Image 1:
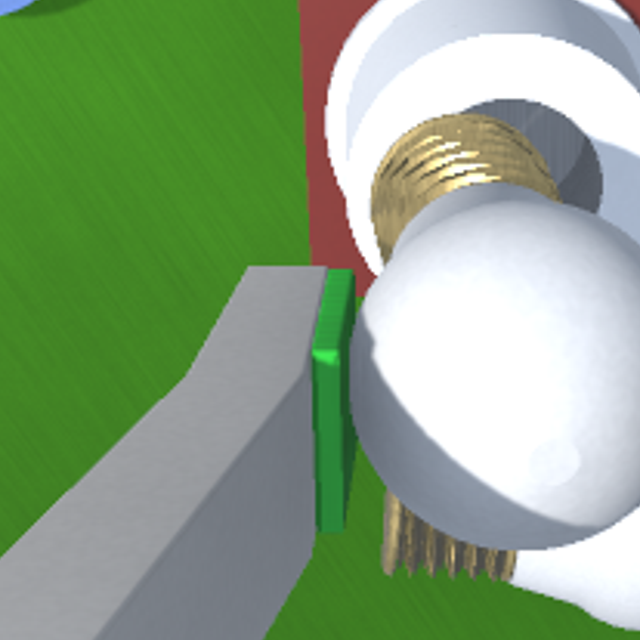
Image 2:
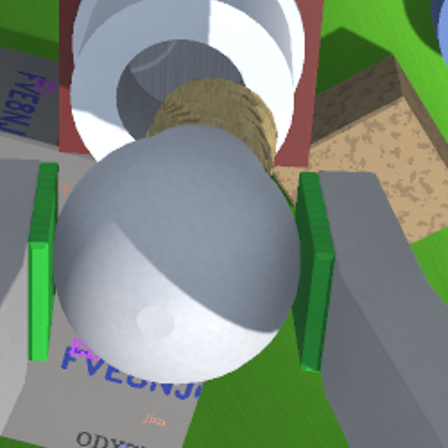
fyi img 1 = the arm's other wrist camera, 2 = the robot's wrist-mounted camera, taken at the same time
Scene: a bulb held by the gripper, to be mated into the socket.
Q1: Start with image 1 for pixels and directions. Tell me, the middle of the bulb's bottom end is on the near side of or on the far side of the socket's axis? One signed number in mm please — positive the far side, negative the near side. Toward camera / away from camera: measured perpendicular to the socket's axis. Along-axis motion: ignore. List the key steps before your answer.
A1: Image 1: leading end at x=458, y=193, socket at x=508, y=188
Image 2: leading end at x=215, y=133, socket at x=181, y=100
Let g be the gap along the axis, d the offset away from image 1's camera, and s the offset to the right in image 1
s ≈ -4.6 mm
In image 1 it looks -0.3 mm out along the axis: 0.37 g + 0.93 d + 0.03 s = -0.3
In image 2 it looks 3.8 mm out along the axis: 0.42 g - 0.89 d + 0.17 s = 3.8
Solving: g = 5.7 mm, d = -2.4 mm
Answer: -2.4
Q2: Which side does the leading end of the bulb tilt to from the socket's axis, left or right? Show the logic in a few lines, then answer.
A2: Leading end at x=458, y=193
30 mm back along its center line: x=512, y=345
If it were straight, that would be at x=475, y=332
The difference has a component of 34.3 px right
At about 12.61 px/mm, that's 34.3 / 12.61 = 2.7 mm
Its back end leans asin(2.7 / 30) = 5° that way, so its leading end points left
Answer: Left
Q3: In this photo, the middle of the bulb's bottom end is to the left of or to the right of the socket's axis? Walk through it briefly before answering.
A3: Leading end at x=458, y=193, socket at x=508, y=188
Gap along the axis ≈ 5.7 mm
Pushed straight in, it lands at x=456, y=171
Its miss has a component of 48.9 px left
Scale that way ≈ 10.64 px/mm
Offset = 48.9 / 10.64 = 4.6 mm
Answer: Left
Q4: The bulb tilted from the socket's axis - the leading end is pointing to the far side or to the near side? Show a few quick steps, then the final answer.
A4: If it were straight, the bulb would be seen about 22° from end-on
It's seen about 25° from end-on
Its back end leans 25 - 22 = 3° to the far side, so its leading end points to the near side
Answer: Near side
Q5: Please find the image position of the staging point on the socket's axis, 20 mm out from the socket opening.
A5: x=523, y=272
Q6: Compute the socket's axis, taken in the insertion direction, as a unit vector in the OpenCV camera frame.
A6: [-0.07, -0.35, 0.94]
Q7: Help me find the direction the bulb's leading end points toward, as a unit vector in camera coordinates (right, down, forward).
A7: [-0.17, -0.38, 0.91]
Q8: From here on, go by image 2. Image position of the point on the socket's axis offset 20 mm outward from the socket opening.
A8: x=173, y=168
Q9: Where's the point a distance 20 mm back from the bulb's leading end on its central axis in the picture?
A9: x=194, y=199
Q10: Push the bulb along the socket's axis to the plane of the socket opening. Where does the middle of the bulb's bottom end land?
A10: x=216, y=115
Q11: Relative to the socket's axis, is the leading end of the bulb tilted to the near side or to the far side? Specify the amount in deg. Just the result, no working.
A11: 2 degrees to the far side
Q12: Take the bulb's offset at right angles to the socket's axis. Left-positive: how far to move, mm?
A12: 4.9 mm
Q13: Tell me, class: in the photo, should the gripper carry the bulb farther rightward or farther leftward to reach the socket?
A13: It should carry it farther leftward.
